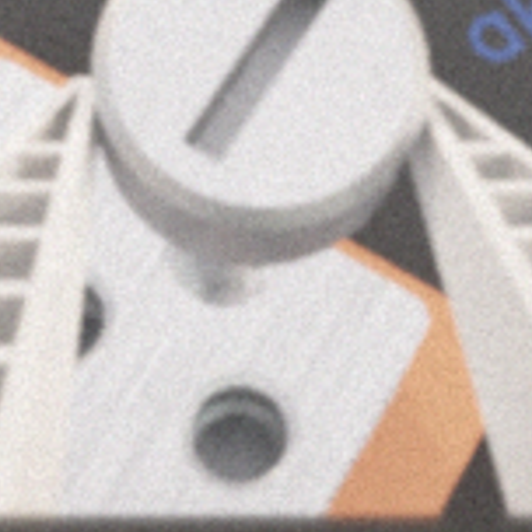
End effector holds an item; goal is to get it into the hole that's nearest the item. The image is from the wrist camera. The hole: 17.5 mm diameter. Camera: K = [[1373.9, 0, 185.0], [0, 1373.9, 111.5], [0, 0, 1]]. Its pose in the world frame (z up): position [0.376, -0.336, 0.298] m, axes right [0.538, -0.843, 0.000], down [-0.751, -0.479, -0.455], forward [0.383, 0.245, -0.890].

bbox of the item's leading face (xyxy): [170, 200, 277, 304]
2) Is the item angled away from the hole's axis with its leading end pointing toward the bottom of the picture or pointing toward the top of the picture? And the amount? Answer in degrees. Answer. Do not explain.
6° up
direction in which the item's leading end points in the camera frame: [-0.03, 0.35, 0.94]
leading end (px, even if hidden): (224, 251)
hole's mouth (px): (240, 430)
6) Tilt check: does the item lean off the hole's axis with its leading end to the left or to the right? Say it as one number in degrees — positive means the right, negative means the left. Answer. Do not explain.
-1
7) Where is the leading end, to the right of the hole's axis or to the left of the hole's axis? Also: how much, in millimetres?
4 mm left
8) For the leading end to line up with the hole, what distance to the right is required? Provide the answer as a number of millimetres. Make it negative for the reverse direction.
+4
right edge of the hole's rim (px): (289, 430)
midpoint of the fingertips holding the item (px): (251, 104)
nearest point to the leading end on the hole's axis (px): (258, 300)
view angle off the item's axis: 15°
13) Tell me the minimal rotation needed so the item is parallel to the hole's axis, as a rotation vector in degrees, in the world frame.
[-5, 5, 0]
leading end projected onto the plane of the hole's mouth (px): (214, 392)
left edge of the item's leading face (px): (170, 251)
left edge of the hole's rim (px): (190, 430)
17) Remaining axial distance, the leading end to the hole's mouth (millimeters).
Hard to tell when looking along the axis: roughly 58 to 84 mm. A look from the side would settle it.
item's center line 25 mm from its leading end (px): (235, 196)
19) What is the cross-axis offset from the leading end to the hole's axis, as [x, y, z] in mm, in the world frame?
[-3.3, -7.4, 0.0]
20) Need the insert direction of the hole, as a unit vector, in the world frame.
[0.00, 0.00, -1.00]
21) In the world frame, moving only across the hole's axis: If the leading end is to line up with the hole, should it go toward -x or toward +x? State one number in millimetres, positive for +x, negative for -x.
-3
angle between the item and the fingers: 44°
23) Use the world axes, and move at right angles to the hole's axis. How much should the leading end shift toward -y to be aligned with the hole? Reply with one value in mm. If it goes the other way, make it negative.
+7
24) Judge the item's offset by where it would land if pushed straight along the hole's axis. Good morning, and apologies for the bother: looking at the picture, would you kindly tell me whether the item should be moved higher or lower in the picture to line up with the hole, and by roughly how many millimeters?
Lower, by 7 mm
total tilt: 7°
